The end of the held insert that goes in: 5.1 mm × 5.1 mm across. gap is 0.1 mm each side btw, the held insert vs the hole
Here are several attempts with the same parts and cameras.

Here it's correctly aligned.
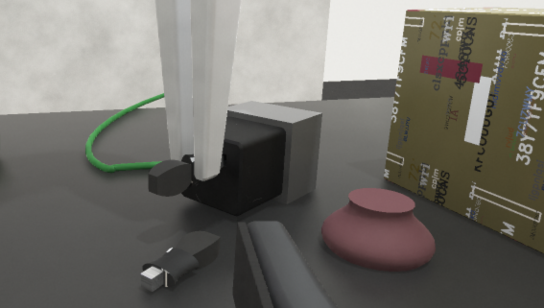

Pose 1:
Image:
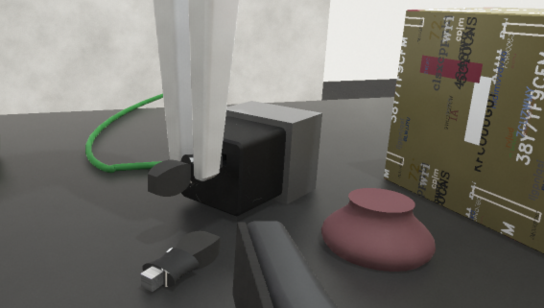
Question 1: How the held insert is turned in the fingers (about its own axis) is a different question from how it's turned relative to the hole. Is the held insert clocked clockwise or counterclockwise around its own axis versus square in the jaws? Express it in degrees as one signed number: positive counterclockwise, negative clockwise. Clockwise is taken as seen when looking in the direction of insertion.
-1
